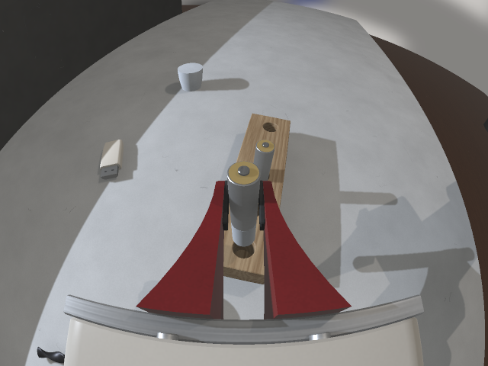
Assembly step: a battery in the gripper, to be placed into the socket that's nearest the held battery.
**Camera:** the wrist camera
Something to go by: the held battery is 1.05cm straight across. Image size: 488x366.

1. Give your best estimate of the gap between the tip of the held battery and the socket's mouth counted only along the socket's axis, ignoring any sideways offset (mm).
13

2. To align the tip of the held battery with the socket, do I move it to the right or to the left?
right

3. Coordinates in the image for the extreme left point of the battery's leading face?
(233, 235)

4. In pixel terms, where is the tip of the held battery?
(243, 236)

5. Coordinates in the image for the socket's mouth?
(244, 247)

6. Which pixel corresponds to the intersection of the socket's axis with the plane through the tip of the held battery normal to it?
(245, 237)

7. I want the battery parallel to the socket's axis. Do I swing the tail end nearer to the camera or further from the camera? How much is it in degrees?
2 degrees nearer

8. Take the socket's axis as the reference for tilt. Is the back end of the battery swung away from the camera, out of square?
Yes

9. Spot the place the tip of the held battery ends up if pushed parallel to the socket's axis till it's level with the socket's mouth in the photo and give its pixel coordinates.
(242, 246)

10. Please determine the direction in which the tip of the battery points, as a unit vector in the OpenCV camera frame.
[0.00, 0.65, 0.76]

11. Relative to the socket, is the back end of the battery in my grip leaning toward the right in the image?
No

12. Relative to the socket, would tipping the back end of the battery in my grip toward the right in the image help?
Yes

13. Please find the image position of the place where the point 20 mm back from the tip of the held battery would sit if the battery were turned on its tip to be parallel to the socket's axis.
(246, 215)

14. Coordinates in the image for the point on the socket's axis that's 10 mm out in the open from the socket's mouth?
(245, 239)

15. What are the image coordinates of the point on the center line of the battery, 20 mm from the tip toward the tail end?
(243, 213)

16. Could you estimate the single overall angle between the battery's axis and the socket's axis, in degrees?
4
